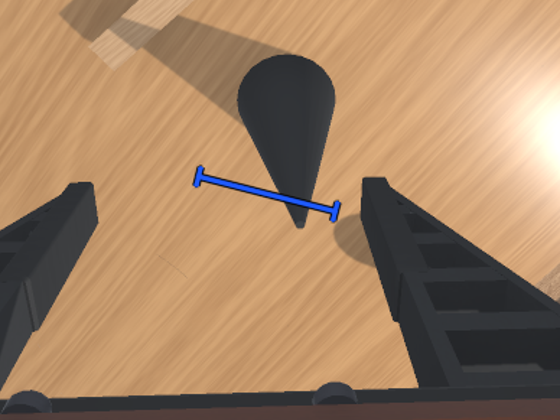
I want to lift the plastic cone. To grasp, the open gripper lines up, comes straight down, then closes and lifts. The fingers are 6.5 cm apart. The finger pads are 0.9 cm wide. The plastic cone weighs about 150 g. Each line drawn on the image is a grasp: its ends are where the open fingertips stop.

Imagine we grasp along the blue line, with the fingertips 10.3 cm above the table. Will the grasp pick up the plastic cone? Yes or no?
Yes
